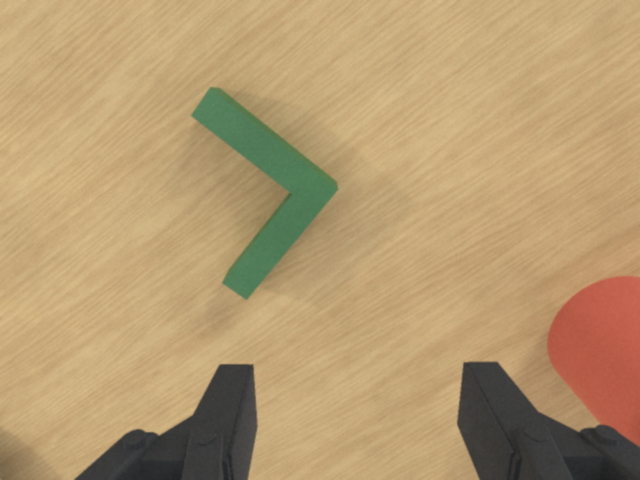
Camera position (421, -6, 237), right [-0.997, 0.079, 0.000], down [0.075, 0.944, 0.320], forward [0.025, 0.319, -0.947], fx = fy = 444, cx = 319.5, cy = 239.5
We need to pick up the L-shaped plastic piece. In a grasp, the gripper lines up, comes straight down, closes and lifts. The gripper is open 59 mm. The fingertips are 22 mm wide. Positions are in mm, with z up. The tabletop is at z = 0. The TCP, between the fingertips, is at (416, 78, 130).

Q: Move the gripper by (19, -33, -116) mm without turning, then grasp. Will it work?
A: Yes.

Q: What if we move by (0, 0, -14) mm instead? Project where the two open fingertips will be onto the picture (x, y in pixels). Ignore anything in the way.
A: (261, 368) and (447, 366)

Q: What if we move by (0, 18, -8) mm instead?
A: (265, 425) and (449, 423)

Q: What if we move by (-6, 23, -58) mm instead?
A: (295, 351) and (432, 349)
